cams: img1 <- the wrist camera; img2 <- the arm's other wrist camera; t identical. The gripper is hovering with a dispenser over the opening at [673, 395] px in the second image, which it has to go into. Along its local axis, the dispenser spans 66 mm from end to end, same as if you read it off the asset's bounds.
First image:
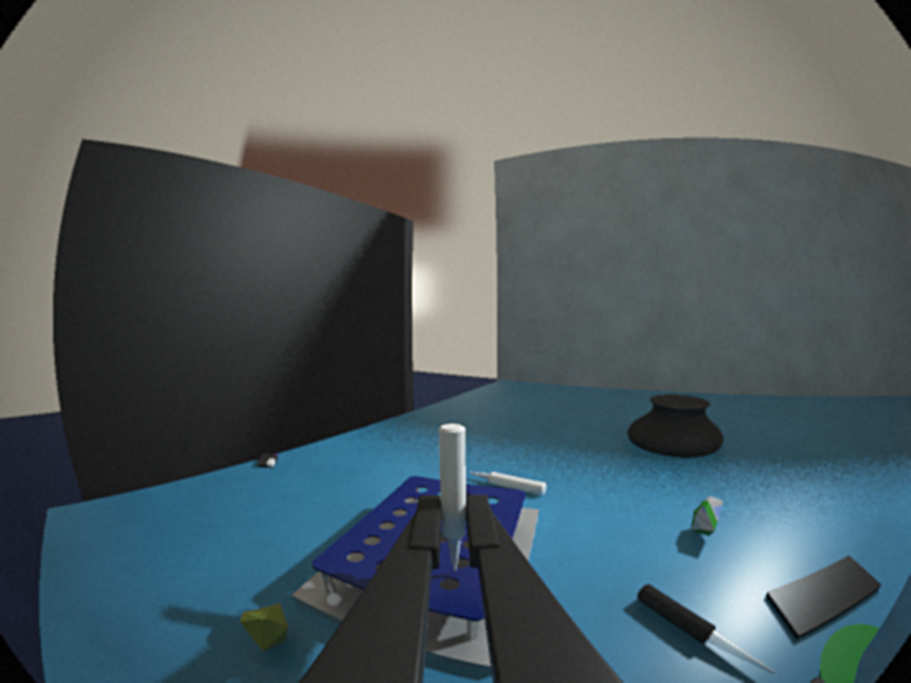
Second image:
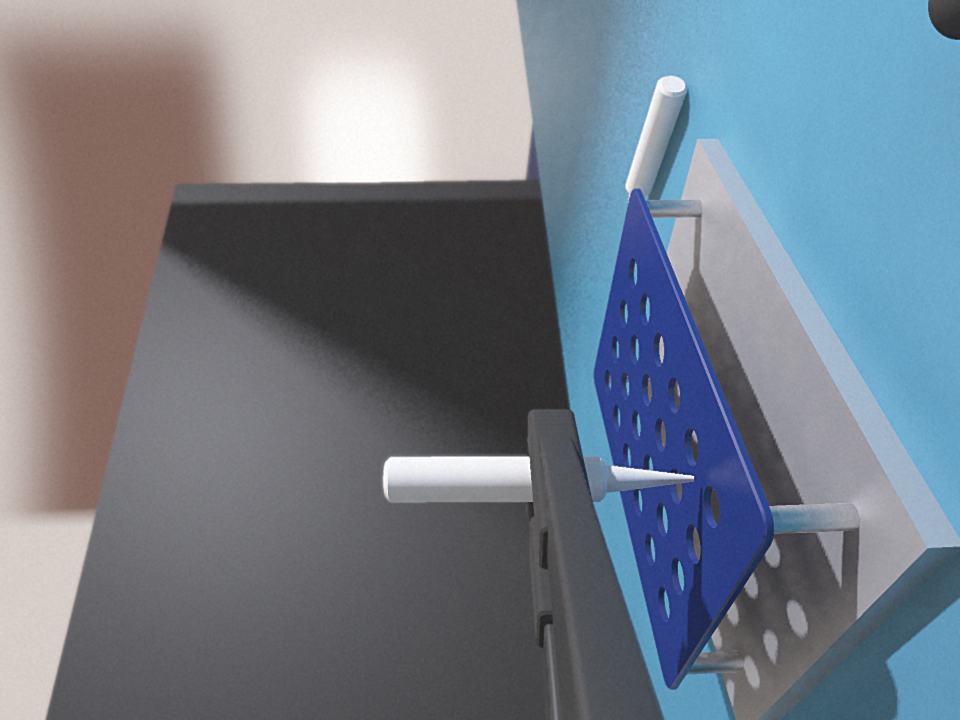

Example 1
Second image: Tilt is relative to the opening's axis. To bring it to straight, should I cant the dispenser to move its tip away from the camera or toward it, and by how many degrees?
Tip away from the camera, 4°
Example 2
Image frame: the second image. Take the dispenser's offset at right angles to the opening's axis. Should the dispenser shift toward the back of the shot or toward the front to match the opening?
Toward the back
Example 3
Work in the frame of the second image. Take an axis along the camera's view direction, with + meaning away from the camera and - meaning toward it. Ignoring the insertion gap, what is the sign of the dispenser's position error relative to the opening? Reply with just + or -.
-
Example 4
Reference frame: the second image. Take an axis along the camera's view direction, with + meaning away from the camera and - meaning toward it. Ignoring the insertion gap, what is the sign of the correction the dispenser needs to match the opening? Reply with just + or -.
+
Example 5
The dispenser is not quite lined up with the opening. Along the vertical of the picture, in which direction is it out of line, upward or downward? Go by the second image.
Downward
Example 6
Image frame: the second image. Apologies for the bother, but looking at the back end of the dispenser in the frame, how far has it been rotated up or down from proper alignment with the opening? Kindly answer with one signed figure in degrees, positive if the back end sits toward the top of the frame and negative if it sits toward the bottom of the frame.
+2°
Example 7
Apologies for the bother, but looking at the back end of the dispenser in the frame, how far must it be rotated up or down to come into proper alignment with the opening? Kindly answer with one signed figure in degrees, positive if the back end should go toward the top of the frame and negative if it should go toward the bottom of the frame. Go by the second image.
-2°
